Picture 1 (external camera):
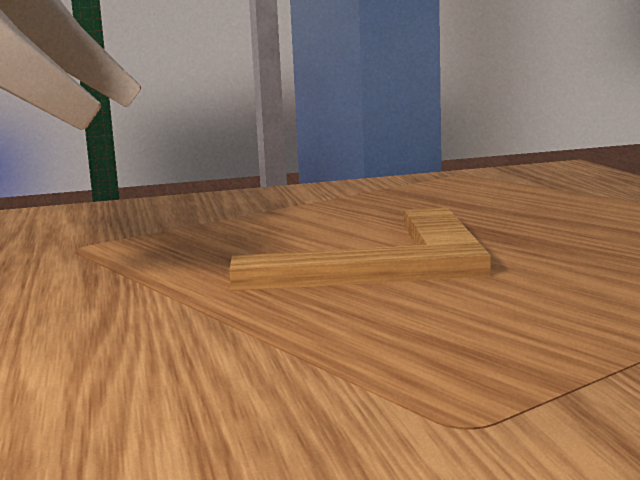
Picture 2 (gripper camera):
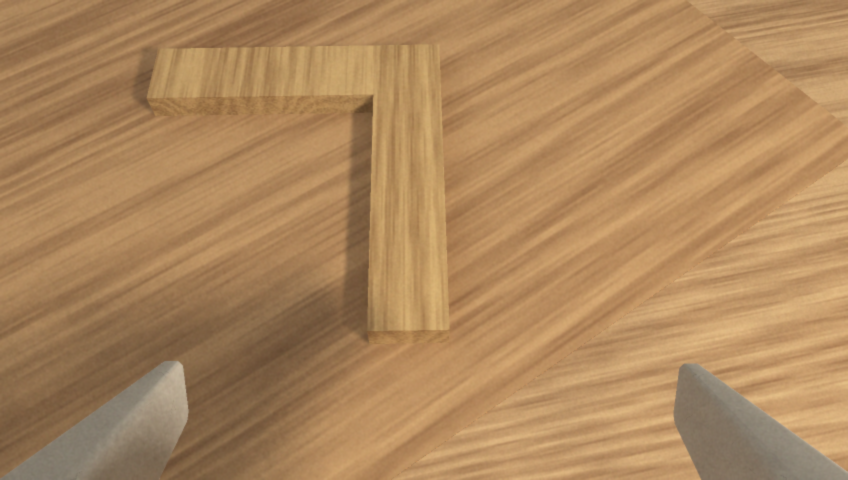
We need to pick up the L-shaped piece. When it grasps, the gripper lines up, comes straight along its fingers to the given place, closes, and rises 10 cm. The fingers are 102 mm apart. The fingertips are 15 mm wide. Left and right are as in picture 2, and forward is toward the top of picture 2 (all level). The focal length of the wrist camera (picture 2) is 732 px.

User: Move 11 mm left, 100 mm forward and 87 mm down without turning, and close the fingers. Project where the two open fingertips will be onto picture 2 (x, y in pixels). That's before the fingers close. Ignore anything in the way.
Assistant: (265, 213) and (534, 214)

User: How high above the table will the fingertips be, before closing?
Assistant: 9 mm

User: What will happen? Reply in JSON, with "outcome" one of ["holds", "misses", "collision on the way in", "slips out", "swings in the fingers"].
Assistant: {"outcome": "holds"}

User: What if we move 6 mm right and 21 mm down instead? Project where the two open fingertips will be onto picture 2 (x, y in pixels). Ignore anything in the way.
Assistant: (235, 419) and (673, 421)

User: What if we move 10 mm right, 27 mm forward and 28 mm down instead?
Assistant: (272, 325) and (666, 327)
